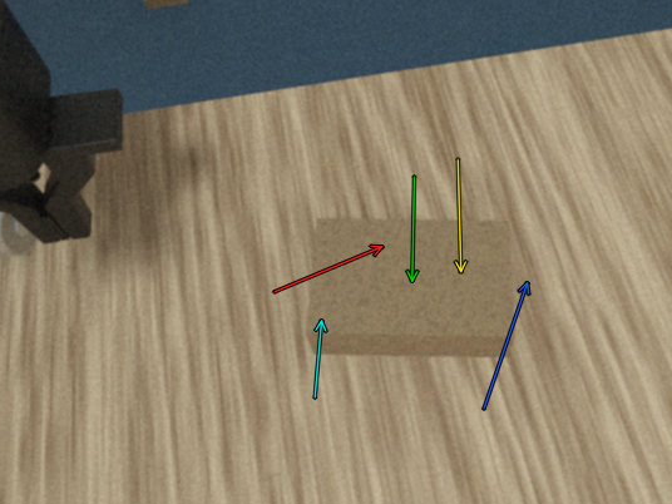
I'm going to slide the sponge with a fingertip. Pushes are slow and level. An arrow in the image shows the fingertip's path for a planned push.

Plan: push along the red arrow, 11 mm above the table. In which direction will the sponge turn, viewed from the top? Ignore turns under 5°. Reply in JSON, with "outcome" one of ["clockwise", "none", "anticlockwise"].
{"outcome": "clockwise"}

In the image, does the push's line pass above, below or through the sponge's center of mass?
Above it

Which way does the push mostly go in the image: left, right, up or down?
right

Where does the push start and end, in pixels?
From [274, 291] to [381, 246]
